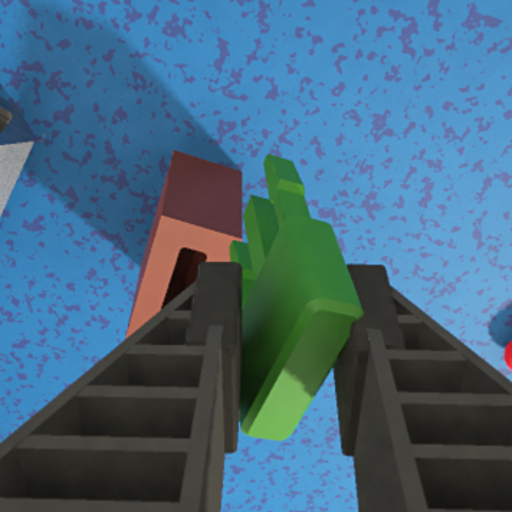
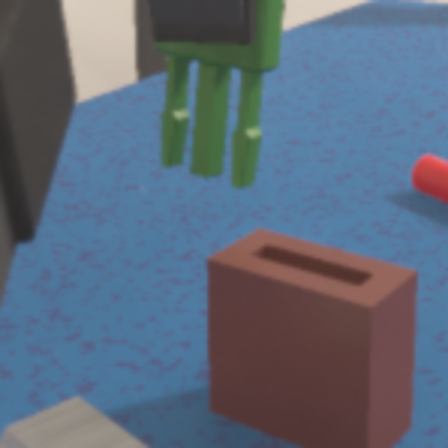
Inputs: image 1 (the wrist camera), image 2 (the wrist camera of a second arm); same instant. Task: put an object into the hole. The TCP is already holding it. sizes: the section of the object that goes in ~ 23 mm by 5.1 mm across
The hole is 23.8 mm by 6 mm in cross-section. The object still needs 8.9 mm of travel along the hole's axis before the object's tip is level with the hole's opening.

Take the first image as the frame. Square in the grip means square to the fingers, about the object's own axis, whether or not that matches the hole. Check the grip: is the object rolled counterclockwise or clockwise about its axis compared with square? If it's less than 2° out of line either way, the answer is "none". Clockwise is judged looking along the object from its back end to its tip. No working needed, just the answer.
Clockwise

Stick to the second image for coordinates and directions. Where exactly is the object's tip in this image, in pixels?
[206, 174]

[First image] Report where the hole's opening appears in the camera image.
[179, 294]

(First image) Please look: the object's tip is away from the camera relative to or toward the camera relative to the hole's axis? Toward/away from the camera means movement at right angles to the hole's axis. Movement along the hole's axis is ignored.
Toward

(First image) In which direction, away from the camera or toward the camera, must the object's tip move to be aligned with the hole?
Away

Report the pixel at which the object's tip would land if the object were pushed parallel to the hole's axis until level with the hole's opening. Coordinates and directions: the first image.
[258, 185]

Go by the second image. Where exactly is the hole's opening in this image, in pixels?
[311, 264]

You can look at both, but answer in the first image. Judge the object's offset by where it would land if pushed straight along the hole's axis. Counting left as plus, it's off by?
-15.0 mm

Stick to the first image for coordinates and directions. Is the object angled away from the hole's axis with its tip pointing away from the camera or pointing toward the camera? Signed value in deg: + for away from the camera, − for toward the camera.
-3

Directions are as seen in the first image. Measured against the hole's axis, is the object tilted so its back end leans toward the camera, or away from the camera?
Away

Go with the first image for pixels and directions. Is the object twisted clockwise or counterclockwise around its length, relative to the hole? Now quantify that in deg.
Clockwise, 1°

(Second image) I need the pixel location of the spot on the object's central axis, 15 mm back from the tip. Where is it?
[212, 102]

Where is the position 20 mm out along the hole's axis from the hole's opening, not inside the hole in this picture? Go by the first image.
[172, 353]

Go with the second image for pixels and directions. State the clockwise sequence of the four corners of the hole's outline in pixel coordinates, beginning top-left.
[248, 254], [266, 244], [375, 274], [359, 286]

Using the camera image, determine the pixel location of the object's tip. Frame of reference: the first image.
[259, 207]

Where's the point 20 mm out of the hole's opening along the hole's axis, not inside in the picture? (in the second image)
[312, 161]

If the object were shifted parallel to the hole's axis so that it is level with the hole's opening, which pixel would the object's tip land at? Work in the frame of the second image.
[207, 216]

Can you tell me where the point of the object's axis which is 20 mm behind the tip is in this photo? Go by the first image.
[274, 272]

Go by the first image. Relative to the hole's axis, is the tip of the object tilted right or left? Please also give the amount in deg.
Left, 6°

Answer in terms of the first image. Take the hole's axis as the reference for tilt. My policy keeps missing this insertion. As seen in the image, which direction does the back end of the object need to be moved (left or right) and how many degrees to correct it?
Left, 6 degrees
